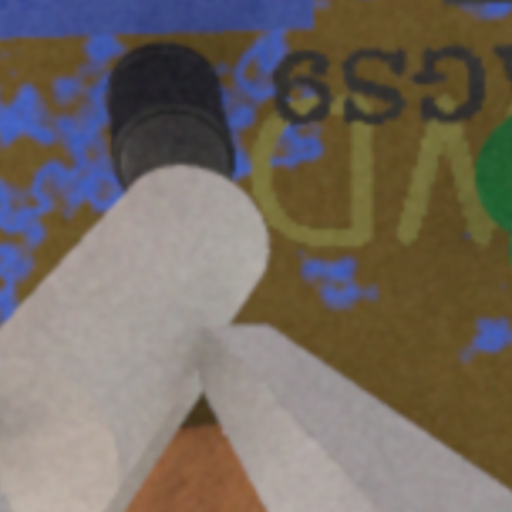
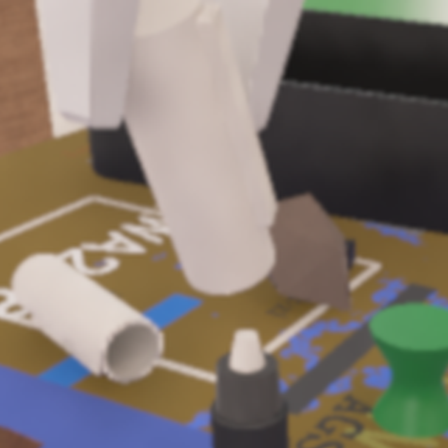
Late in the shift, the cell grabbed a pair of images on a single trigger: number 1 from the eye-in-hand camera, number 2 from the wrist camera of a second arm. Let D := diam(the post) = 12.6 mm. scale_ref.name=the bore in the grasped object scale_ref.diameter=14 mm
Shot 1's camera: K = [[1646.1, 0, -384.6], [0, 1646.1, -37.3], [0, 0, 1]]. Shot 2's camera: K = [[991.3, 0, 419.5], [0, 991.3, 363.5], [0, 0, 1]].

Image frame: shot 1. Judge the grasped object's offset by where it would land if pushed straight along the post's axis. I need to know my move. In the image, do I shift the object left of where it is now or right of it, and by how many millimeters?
Left of it, 0.7 mm
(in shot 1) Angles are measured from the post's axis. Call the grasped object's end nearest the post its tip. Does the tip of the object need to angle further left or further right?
Further left
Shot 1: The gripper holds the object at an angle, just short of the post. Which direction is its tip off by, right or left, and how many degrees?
Right, 20 degrees
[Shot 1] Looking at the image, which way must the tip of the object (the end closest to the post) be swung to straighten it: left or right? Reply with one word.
left
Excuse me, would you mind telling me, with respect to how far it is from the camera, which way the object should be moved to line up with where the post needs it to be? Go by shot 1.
Farther from the camera
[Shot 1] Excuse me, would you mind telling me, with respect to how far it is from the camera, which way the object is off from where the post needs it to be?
Too near the camera
